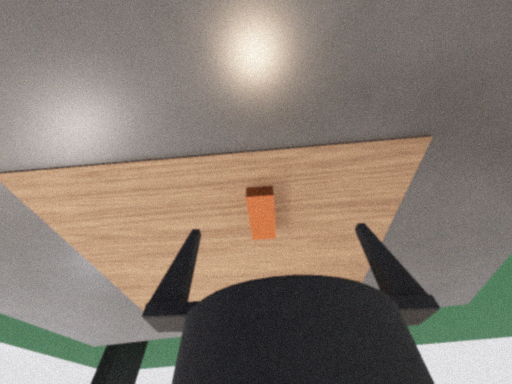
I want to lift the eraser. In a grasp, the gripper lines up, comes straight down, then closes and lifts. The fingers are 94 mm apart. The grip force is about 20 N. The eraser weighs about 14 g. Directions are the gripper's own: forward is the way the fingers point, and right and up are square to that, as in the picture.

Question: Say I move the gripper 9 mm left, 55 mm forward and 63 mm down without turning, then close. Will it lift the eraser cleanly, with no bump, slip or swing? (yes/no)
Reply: yes

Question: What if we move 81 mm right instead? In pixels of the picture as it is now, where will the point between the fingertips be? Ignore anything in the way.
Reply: (412, 224)

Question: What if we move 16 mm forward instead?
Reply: (275, 209)

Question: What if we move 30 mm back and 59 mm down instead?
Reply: (279, 318)

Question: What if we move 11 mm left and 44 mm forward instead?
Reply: (258, 183)

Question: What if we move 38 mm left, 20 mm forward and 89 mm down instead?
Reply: (232, 273)

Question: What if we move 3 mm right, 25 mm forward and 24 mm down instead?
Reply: (278, 223)

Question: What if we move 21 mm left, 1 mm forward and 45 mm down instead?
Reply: (248, 268)
